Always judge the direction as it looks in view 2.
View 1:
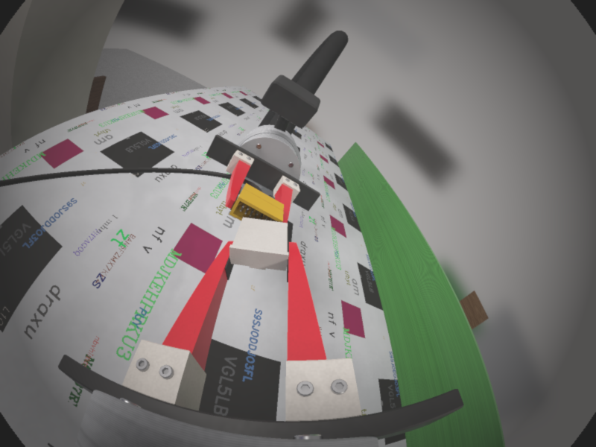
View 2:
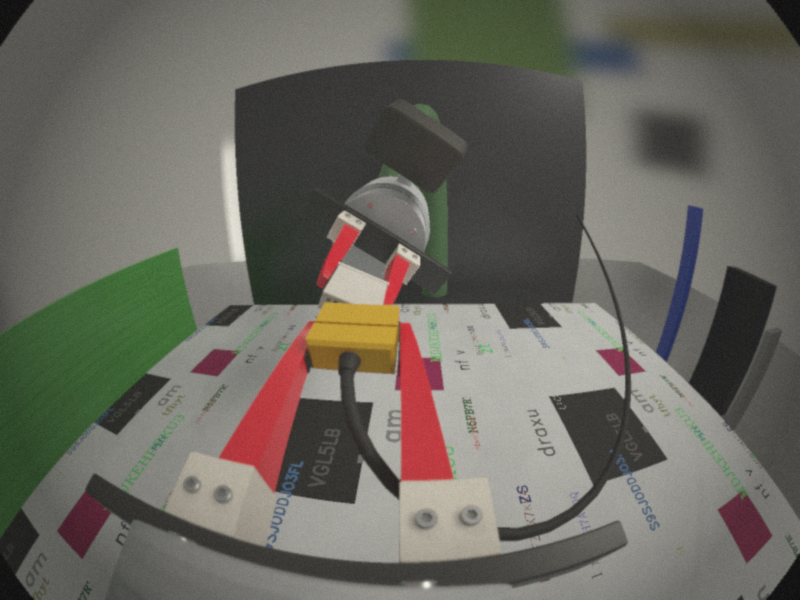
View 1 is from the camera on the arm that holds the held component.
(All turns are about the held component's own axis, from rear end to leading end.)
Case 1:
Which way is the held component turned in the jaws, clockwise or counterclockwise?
counterclockwise
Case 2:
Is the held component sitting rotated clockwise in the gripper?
no
